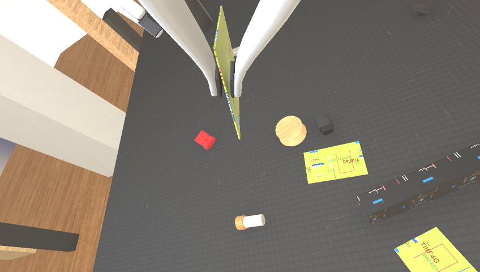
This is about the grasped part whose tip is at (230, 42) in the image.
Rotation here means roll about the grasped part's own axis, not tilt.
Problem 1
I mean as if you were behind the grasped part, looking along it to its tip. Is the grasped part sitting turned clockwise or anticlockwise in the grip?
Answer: anticlockwise
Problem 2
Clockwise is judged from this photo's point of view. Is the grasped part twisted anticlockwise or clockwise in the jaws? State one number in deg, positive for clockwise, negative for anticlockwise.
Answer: -14.0
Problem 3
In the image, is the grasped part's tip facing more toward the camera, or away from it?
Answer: away
